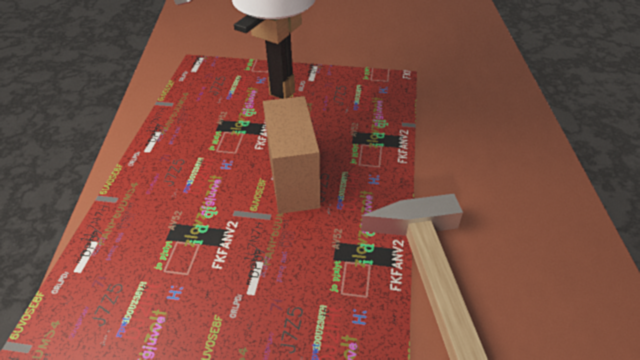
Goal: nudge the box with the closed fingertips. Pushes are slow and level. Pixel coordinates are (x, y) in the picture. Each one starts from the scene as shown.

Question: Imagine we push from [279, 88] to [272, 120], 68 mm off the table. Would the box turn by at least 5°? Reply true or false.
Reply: true

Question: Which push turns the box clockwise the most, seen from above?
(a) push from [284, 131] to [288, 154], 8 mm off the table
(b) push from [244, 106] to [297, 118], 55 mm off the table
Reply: (b)

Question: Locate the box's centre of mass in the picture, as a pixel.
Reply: [291, 154]

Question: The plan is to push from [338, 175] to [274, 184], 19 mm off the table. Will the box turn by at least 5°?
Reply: Yes.

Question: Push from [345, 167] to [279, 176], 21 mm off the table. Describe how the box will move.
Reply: It slides, and turns clockwise by about 50° (seen from above).
